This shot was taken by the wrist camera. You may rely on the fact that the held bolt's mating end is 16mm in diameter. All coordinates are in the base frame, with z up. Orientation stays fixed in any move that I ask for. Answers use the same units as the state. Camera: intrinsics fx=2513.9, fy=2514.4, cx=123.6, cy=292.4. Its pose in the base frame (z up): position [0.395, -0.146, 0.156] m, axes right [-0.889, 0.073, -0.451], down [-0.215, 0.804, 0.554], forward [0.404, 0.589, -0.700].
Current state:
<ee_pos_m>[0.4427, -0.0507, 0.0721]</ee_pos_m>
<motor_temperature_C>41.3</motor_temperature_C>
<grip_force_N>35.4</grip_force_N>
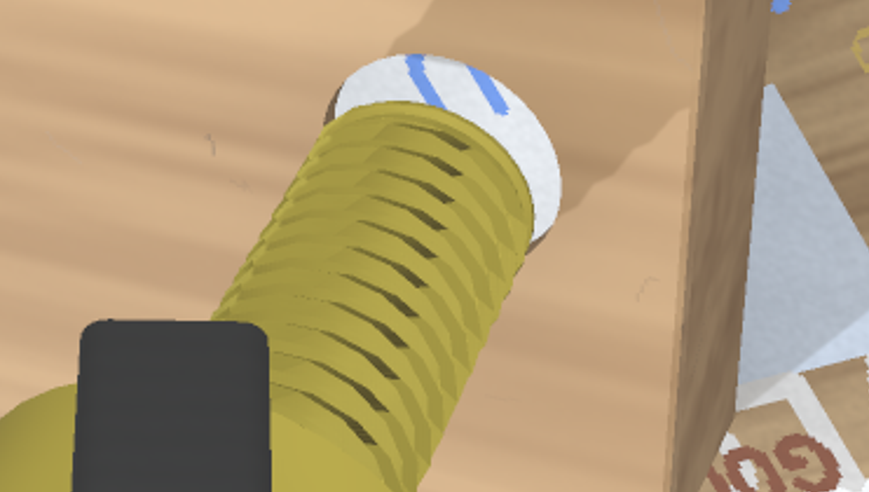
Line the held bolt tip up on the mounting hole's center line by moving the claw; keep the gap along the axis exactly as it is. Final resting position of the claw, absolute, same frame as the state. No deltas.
[0.4424, -0.0516, 0.0721]
